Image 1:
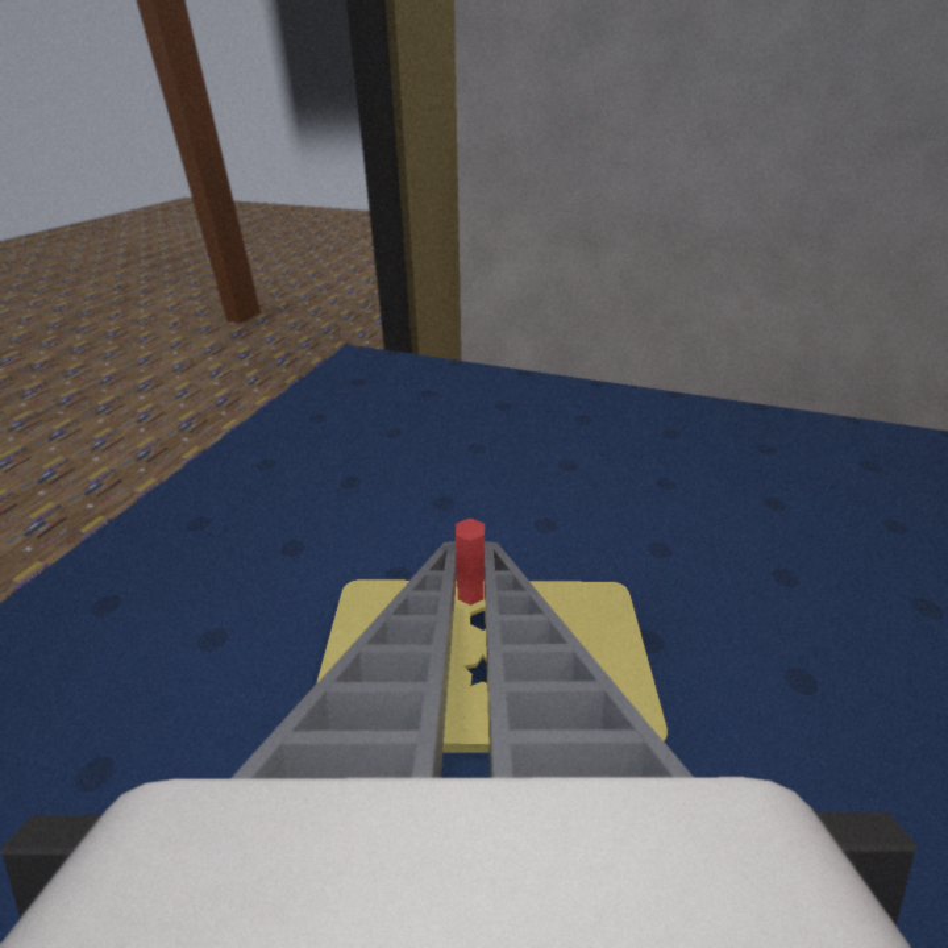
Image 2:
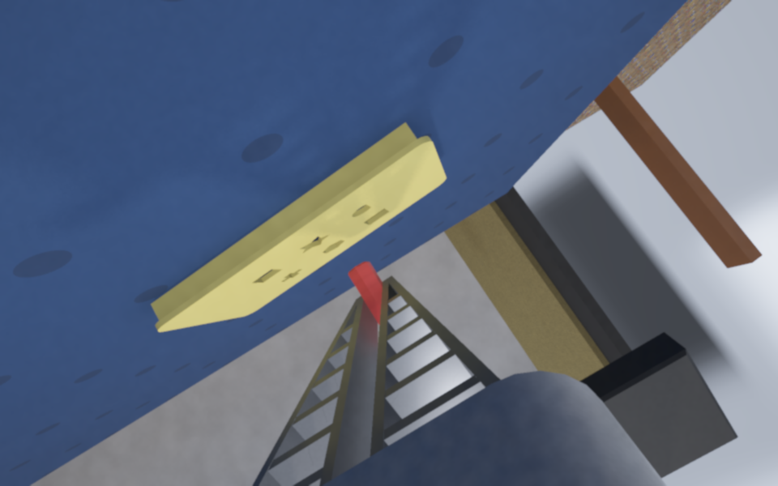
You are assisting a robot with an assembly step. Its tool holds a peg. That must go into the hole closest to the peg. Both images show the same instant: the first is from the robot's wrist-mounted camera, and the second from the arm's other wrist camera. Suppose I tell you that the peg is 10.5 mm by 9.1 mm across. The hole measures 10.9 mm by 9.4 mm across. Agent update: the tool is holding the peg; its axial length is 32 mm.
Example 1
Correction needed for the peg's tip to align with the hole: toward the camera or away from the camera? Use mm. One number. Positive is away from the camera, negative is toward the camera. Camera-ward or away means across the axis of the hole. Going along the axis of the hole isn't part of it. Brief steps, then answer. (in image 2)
Image 2: tip at (358, 266), hole at (333, 246)
Image 1: tip at (470, 595), hole at (482, 618)
Let g be the gap along the axis, d the offset away from image 2's camera, and s the offset to the right in image 2
s ≈ 4.2 mm
In image 2 it looks 12.1 mm out along the axis: 0.98 g + 0.22 d = 12.1
In image 1 it looks 7.9 mm out along the axis: 0.63 g + 0.75 d + 0.18 s = 7.9
Solving: g = 12.6 mm, d = -1.0 mm
=> 1.0

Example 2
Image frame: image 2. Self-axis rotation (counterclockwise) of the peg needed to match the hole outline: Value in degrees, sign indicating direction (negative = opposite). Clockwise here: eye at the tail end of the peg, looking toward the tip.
-1

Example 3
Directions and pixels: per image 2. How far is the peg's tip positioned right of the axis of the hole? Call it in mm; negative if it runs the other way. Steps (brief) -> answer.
Tip at (358, 266), hole at (333, 246)
Gap along the axis ≈ 12.7 mm
Pushed straight in, it lands at (342, 240)
Its miss has a component of 10.2 px right
Scale that way ≈ 2.44 px/mm
Offset = 10.2 / 2.44 = 4.2 mm
=> 4.2
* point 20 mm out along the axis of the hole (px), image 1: (483, 580)
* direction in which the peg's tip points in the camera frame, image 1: [0.00, 0.80, 0.60]
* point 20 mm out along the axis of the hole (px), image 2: (359, 287)
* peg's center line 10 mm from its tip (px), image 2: (371, 287)
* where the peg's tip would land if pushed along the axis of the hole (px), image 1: (471, 618)

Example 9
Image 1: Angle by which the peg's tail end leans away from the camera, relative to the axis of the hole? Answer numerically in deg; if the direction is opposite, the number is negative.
0
